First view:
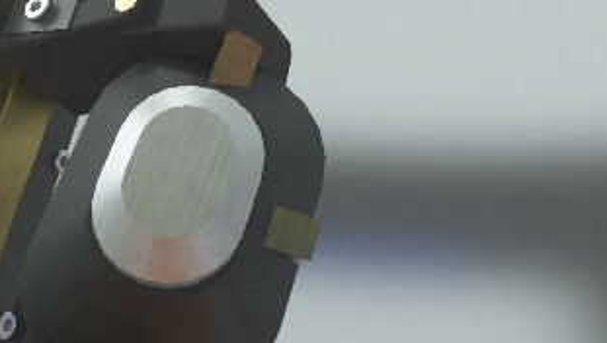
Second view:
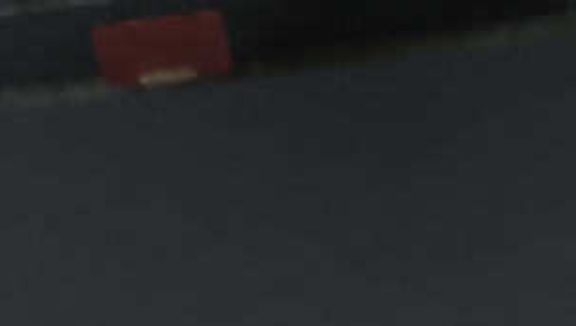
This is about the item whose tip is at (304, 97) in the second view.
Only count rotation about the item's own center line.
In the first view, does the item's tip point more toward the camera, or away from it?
toward
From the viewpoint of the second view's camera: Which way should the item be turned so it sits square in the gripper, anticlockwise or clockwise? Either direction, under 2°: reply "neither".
clockwise
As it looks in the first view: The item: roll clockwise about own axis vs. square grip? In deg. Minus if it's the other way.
+6
